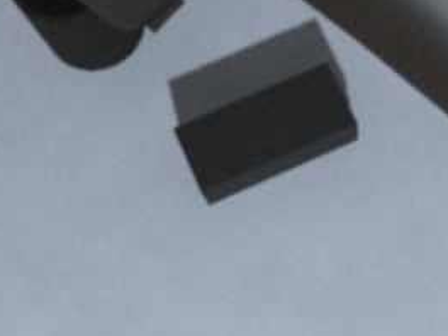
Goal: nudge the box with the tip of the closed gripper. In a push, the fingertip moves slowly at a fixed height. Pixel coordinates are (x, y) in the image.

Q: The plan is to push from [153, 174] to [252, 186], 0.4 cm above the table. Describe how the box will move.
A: It slides, and turns counterclockwise by about 30° (seen from above).
